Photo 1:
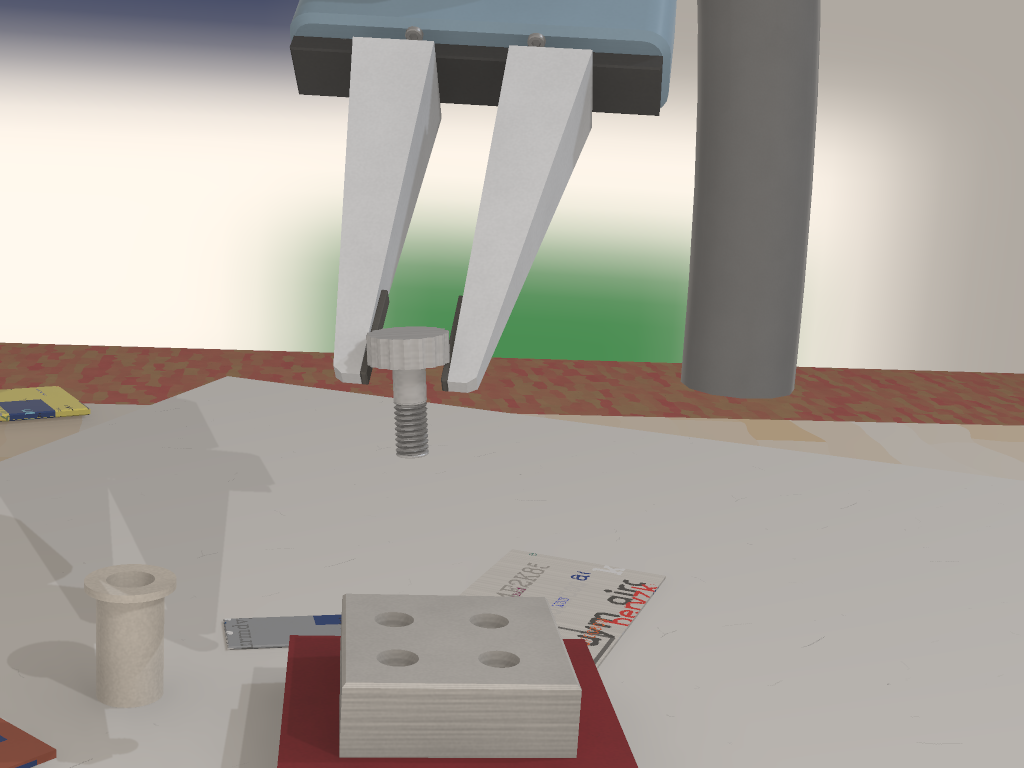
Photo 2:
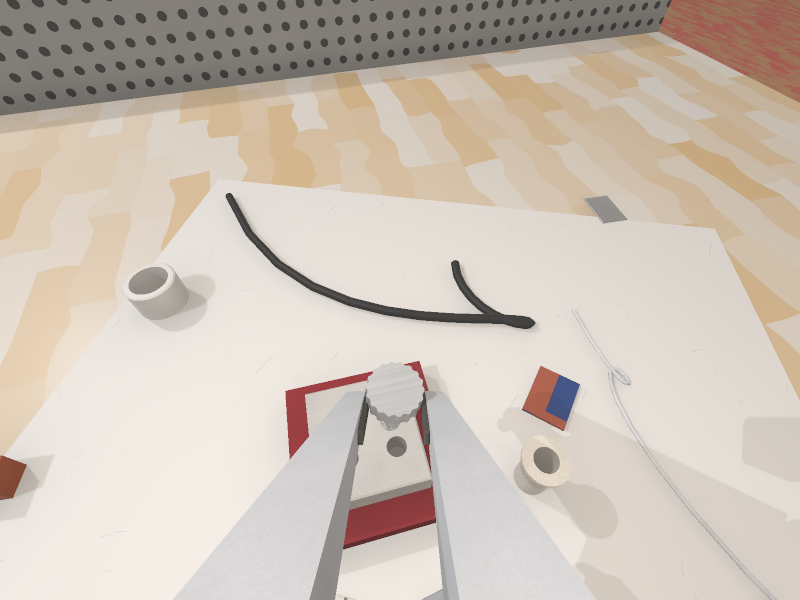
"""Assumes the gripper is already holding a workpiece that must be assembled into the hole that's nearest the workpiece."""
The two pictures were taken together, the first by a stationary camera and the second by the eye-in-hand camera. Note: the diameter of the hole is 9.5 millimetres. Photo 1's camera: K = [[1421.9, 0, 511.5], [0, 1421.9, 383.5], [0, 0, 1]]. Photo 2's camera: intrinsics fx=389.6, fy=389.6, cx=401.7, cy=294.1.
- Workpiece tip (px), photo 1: (412, 454)
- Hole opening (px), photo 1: (394, 619)
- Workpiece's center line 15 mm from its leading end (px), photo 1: (409, 392)
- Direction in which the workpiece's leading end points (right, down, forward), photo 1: [0.03, 0.98, 0.20]
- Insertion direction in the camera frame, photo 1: [-0.06, 0.98, 0.21]
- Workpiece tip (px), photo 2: (390, 421)
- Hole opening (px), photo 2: (396, 446)
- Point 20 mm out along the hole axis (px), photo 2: (395, 431)
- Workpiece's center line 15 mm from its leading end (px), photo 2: (392, 405)
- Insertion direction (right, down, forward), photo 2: [0.01, 0.63, 0.78]
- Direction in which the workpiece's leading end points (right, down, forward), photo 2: [-0.08, 0.62, 0.78]
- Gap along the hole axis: 40.3 mm
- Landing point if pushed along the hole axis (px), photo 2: (392, 453)
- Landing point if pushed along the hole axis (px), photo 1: (404, 615)
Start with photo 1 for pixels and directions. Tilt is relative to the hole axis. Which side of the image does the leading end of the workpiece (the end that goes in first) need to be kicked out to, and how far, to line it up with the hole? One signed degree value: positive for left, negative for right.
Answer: 5°
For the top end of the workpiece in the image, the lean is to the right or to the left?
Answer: left
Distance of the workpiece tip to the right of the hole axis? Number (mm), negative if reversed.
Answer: +2.4
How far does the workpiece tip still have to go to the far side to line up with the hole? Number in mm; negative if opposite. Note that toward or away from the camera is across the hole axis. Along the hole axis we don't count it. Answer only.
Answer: -2.8
